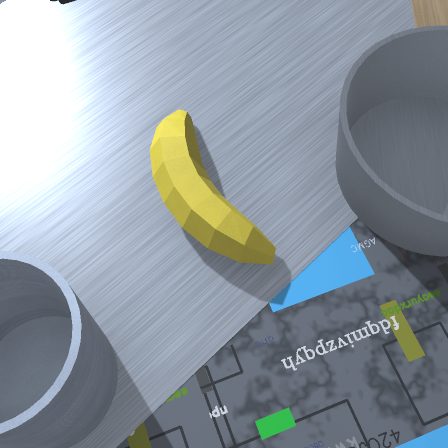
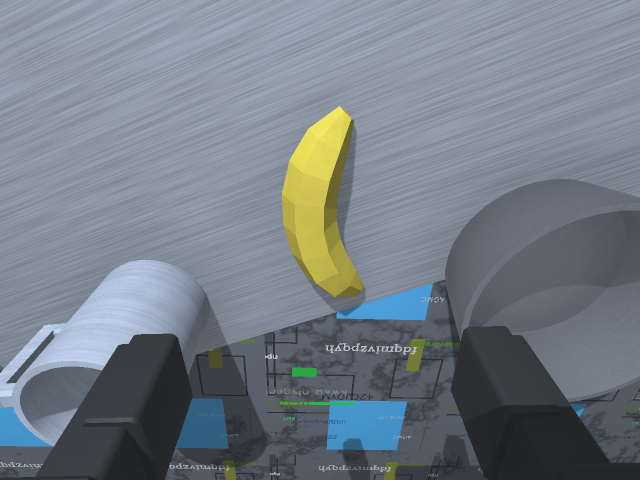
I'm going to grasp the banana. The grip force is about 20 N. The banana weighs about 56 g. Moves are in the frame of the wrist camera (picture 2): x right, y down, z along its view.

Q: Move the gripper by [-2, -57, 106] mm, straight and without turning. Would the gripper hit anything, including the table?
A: No

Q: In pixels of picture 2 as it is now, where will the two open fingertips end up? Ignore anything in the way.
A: [257, 183] and [377, 181]

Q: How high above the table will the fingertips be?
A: 29 mm

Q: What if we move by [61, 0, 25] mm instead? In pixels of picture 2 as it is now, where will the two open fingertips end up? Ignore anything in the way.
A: [424, 337] and [632, 333]

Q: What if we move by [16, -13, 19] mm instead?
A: [268, 296] and [488, 291]
